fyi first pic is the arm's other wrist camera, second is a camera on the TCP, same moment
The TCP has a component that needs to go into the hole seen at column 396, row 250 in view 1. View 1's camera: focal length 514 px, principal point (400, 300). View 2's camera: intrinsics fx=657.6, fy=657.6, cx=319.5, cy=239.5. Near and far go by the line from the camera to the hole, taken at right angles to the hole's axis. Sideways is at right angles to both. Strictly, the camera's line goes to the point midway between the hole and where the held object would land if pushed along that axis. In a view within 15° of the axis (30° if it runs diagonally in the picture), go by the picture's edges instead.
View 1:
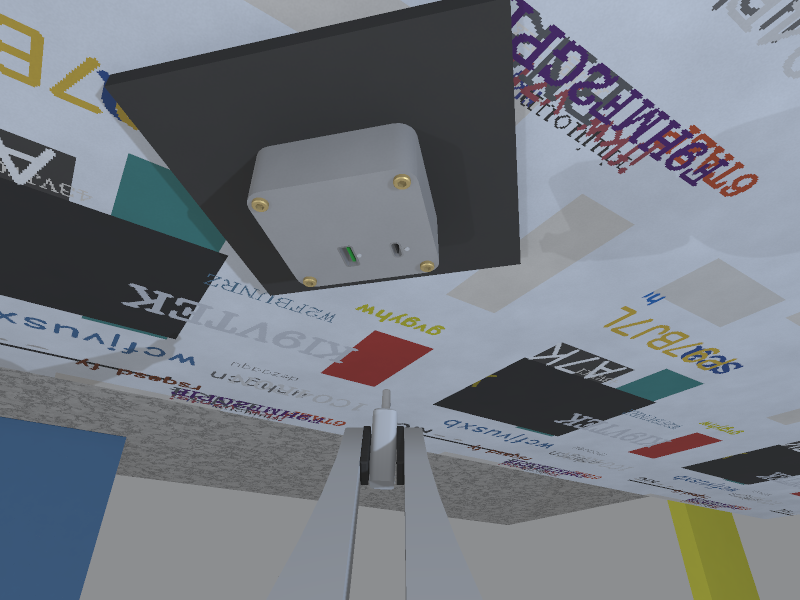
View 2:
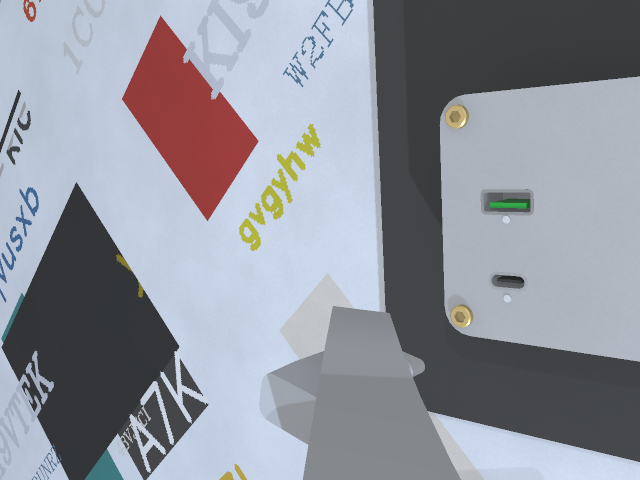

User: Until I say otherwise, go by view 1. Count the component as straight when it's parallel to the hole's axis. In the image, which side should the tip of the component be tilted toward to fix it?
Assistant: Left
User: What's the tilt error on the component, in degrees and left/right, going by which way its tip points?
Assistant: 2.1° right
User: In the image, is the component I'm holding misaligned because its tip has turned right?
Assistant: Yes
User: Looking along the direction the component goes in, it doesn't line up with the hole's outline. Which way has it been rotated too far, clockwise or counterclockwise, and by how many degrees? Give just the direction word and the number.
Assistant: clockwise 12.5
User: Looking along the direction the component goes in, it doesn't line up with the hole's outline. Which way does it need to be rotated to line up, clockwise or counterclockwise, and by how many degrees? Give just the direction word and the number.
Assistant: counterclockwise 12.5
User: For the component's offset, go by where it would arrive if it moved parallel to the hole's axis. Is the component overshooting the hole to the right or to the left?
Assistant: left
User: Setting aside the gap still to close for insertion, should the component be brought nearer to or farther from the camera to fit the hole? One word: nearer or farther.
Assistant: farther
